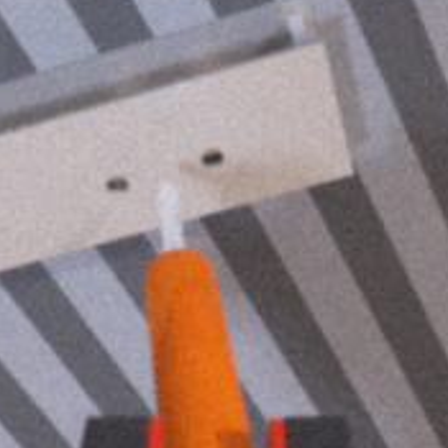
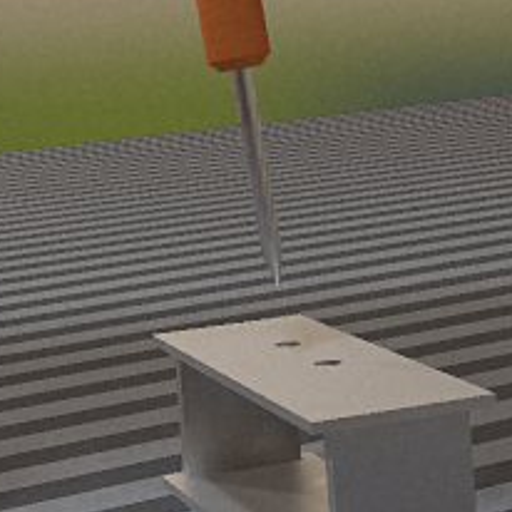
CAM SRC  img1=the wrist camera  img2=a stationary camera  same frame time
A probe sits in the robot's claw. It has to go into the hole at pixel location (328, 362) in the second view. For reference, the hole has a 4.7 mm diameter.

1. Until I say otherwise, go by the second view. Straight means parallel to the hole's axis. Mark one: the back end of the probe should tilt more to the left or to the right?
right

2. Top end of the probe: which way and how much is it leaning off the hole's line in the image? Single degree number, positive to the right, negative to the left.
-6°

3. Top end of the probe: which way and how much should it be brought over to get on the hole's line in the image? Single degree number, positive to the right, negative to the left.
6°

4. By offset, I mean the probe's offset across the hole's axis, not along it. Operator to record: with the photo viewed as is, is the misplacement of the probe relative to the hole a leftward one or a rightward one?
Leftward

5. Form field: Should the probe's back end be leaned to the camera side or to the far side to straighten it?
The back end should be leaned 3° to the camera side.

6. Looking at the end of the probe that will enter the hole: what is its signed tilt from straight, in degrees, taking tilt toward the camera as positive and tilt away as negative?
3°

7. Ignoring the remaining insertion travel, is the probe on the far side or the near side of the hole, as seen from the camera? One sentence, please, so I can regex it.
It is on the far side.

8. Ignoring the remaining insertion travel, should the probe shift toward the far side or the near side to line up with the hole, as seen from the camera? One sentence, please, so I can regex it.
It should shift toward the near side.

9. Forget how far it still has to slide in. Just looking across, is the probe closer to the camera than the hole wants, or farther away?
farther away
